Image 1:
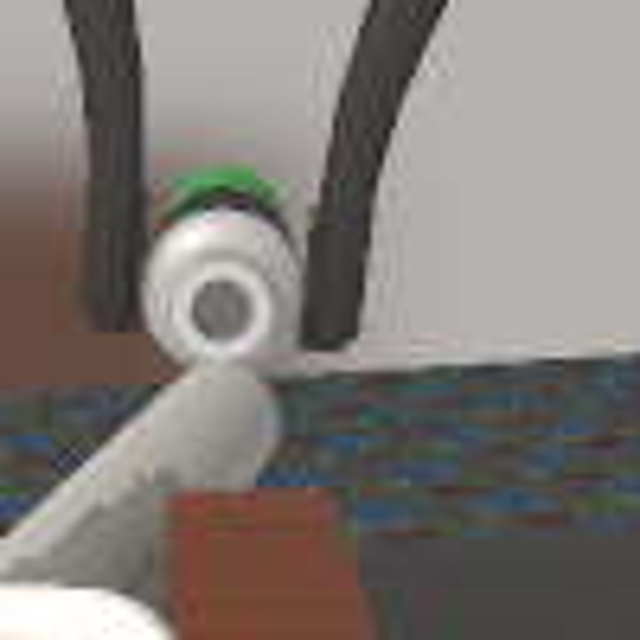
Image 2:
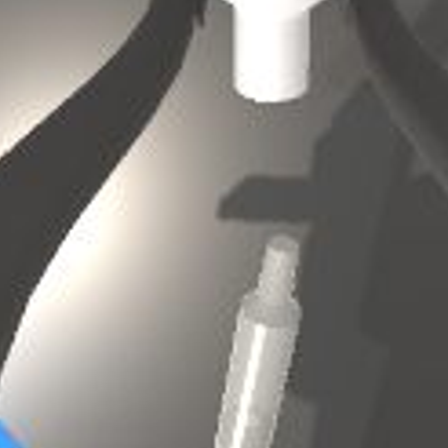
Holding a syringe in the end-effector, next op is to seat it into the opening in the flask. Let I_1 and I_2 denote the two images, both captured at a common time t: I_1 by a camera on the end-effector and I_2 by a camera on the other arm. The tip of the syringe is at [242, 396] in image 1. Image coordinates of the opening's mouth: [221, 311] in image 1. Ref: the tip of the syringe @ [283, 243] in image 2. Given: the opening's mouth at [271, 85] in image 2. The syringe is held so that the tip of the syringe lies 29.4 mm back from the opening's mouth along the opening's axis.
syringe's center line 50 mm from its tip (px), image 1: [139, 517]
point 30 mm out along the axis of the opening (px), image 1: [220, 352]
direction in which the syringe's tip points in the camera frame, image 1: [0.13, -0.27, 0.96]
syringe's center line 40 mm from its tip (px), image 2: [248, 417]
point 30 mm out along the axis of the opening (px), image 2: [269, 261]
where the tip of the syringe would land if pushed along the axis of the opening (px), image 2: [287, 74]
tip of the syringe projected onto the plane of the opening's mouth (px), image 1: [240, 350]
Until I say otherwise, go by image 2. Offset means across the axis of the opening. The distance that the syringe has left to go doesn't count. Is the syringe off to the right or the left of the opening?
It's off to the right.
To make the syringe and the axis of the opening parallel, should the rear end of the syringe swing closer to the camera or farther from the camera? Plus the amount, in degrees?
closer, 0.4 deg
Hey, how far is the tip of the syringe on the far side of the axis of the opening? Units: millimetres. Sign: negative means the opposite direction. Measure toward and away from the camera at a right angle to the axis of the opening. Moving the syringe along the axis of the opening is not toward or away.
+3.8
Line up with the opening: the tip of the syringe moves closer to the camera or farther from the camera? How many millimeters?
closer, 3.8 mm
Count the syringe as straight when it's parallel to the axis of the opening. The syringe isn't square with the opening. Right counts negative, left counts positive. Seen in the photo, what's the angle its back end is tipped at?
7.9°
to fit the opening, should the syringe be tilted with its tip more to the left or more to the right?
left
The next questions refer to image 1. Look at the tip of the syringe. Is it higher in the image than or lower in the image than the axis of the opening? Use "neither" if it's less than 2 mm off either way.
lower
